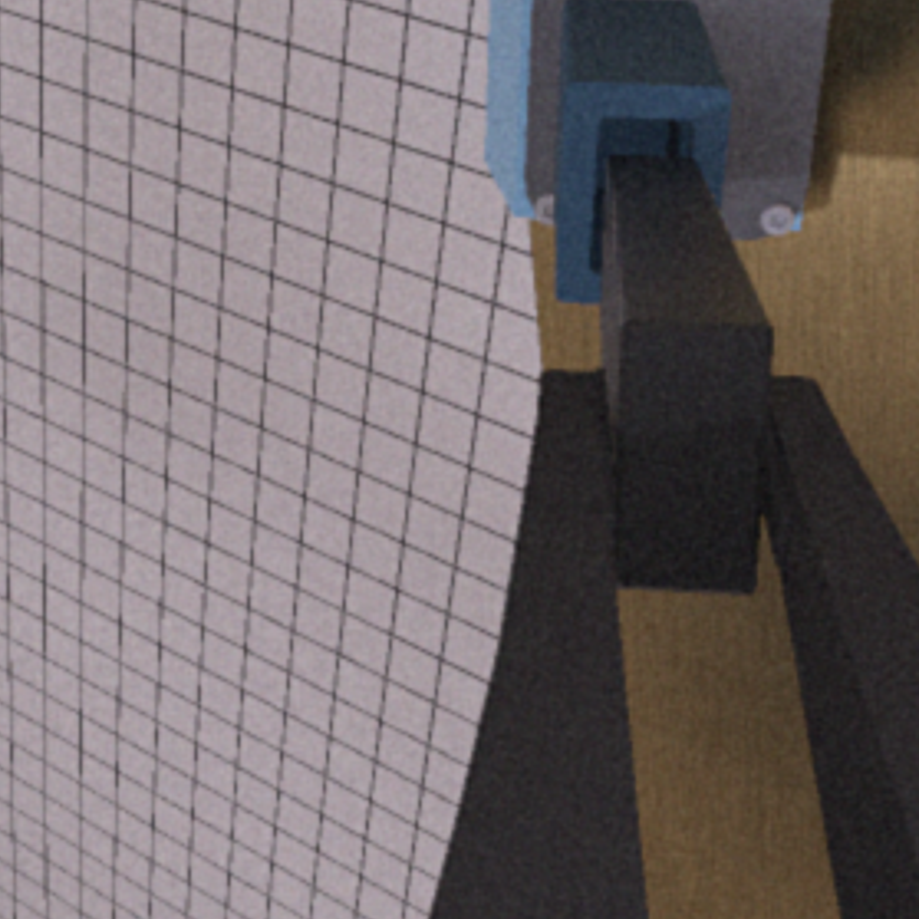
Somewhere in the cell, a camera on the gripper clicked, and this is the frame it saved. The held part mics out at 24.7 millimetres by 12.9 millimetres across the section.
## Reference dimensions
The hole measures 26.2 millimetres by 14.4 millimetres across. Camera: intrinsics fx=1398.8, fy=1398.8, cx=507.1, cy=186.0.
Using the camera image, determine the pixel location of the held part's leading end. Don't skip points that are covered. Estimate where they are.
(647, 238)

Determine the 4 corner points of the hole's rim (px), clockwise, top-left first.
(598, 116), (695, 120), (680, 278), (588, 274)

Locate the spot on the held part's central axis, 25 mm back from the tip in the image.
(655, 281)

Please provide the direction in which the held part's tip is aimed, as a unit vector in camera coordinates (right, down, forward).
[0.05, -0.19, 0.98]

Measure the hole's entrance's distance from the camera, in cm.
21.6 cm

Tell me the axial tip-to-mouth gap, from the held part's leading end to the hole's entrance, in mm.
11.5 mm

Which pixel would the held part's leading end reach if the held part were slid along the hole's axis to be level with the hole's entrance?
(642, 208)

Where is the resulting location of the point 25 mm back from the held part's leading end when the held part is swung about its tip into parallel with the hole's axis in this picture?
(659, 316)

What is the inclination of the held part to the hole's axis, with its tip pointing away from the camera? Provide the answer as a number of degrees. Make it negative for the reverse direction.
11

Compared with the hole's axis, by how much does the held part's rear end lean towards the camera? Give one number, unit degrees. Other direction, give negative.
11

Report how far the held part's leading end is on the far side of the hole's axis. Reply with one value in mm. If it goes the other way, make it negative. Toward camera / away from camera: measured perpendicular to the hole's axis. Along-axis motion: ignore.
1.5

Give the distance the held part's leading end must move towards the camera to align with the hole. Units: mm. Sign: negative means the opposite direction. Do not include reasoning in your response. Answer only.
1.5
